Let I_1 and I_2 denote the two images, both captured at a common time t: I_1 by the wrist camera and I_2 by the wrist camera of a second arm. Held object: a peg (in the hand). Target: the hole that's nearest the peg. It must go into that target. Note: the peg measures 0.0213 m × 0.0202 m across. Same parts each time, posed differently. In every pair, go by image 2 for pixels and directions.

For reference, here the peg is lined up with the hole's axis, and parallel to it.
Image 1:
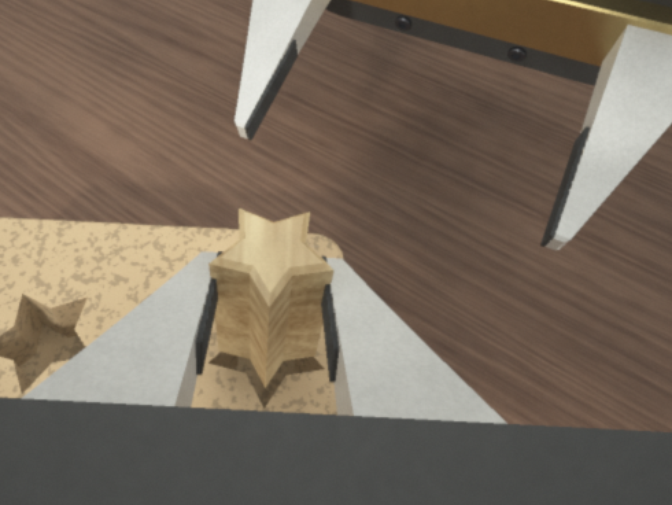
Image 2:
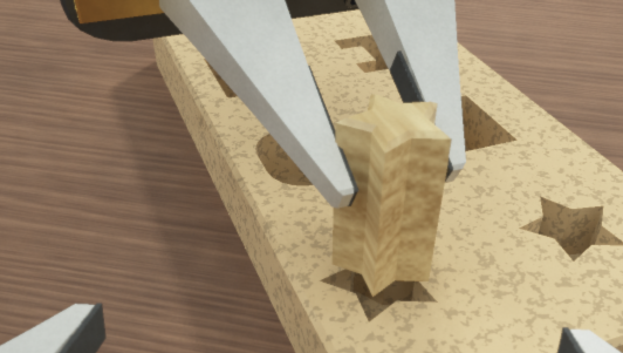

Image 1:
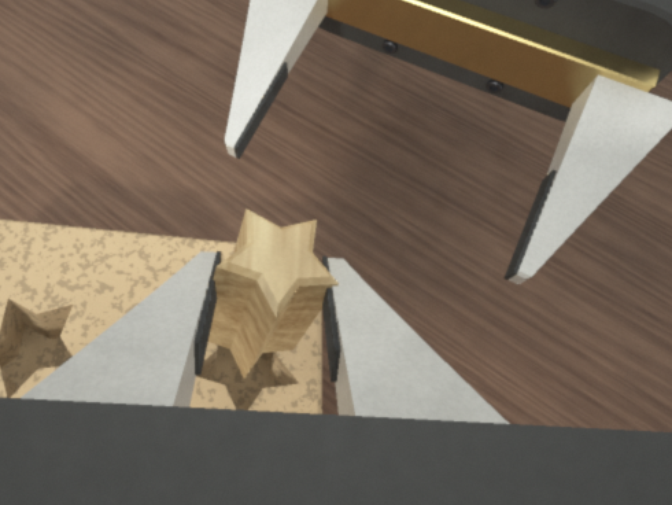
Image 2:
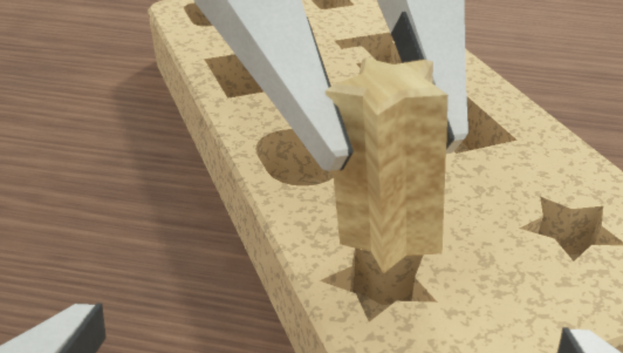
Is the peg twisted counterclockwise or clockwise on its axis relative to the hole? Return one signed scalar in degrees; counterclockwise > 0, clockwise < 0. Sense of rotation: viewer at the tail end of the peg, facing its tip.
0
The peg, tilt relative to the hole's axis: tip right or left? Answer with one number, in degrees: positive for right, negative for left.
6
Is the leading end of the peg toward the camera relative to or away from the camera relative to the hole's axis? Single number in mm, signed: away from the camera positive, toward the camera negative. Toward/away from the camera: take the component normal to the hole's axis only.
-1.7
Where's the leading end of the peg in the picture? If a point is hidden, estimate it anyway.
(393, 242)
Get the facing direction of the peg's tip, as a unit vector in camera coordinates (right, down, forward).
[0.08, 0.73, 0.67]

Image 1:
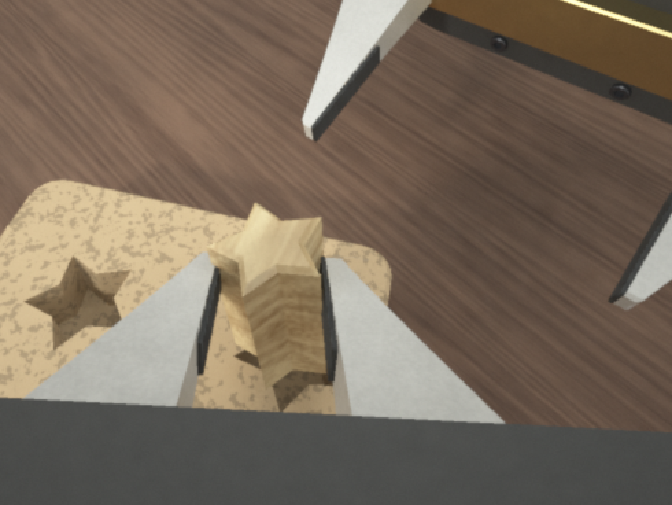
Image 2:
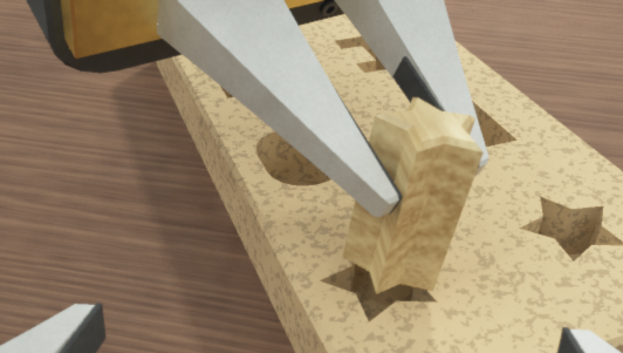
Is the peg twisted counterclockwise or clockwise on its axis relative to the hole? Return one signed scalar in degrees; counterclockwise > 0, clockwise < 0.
-8
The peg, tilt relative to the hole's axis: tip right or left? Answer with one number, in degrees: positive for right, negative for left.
-8
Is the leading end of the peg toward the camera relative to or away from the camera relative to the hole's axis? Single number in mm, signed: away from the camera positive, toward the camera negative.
1.2
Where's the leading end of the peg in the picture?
(390, 268)
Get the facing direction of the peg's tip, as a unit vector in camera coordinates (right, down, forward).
[-0.16, 0.74, 0.66]

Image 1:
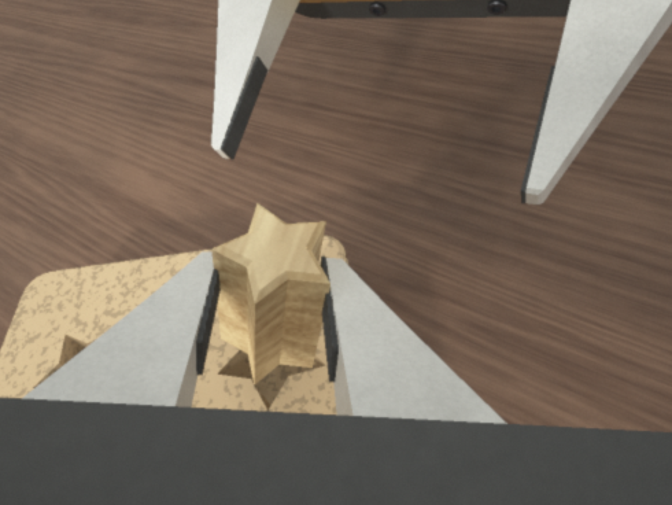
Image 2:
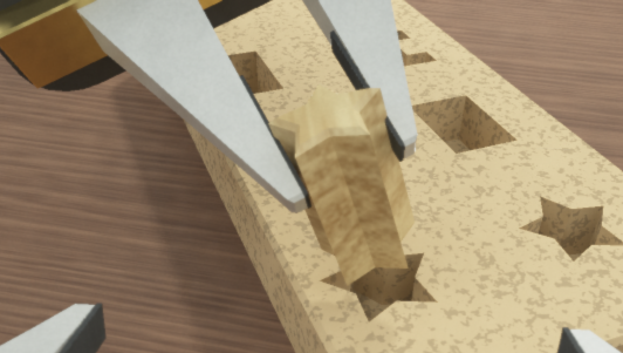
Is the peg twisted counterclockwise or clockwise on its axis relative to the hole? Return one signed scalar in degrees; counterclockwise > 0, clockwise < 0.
-16
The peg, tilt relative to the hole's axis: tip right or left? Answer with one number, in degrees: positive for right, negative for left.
16
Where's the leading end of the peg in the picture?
(371, 250)
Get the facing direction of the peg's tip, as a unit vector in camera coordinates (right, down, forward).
[0.27, 0.63, 0.72]

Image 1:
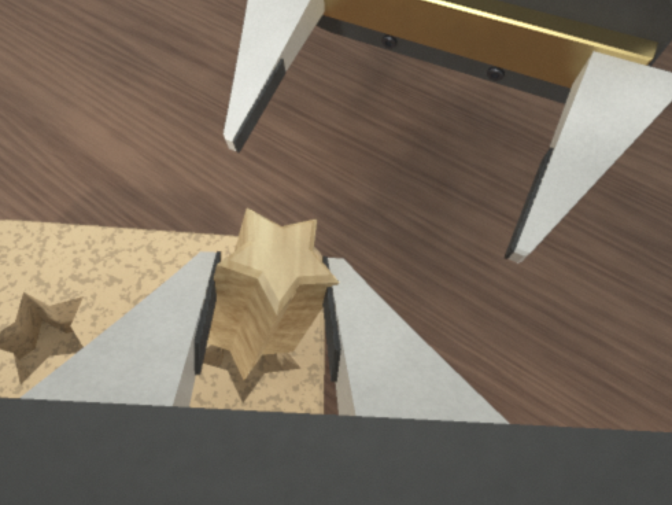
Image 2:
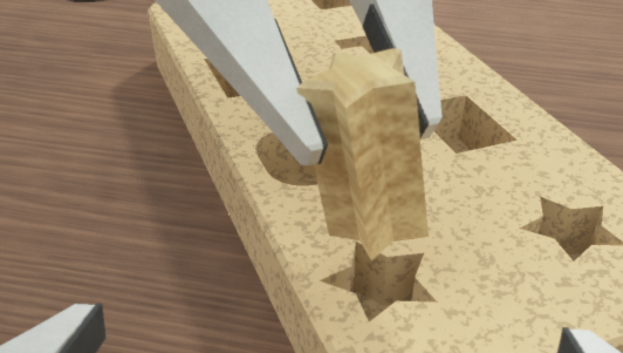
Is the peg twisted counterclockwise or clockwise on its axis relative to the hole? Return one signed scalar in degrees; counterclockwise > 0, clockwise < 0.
1
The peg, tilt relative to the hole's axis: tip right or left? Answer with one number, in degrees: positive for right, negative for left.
11
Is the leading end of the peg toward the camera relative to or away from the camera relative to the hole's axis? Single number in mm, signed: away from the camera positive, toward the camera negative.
1.9
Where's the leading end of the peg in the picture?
(380, 229)
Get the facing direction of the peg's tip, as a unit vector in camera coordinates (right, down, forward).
[0.17, 0.71, 0.68]

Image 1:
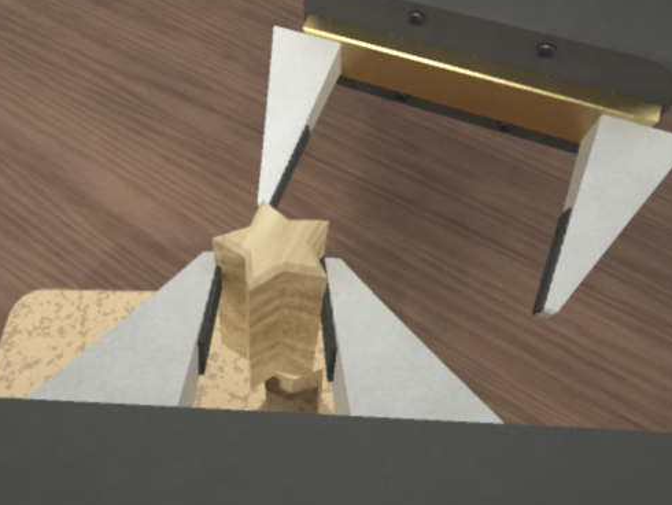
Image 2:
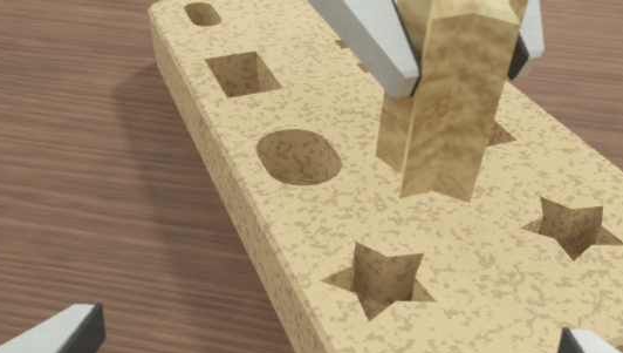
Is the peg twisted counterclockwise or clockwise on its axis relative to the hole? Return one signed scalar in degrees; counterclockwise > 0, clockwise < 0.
-23
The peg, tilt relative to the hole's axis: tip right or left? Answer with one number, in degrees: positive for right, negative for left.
-3
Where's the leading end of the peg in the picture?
(429, 174)
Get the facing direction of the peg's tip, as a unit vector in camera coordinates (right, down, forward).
[-0.06, 0.67, 0.74]
